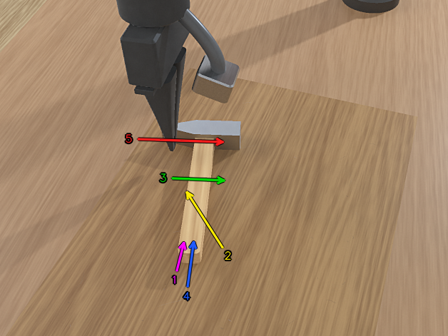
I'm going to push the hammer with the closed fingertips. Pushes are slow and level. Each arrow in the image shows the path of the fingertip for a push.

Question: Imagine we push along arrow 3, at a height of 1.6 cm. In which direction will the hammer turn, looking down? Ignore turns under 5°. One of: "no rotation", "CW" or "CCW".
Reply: CCW
